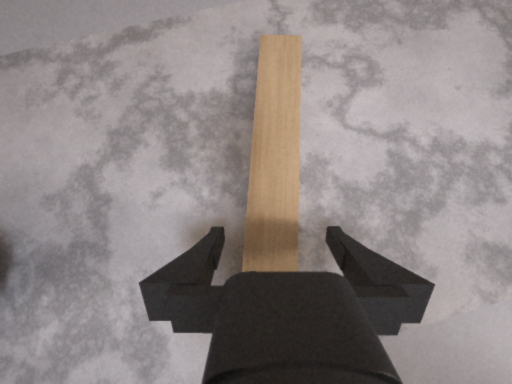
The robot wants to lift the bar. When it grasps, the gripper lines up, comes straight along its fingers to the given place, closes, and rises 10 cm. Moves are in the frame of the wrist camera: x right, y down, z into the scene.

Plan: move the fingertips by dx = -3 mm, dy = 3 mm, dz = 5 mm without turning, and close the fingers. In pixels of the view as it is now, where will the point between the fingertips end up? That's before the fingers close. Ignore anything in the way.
[269, 236]

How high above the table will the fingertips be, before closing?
9 mm

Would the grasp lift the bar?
Yes
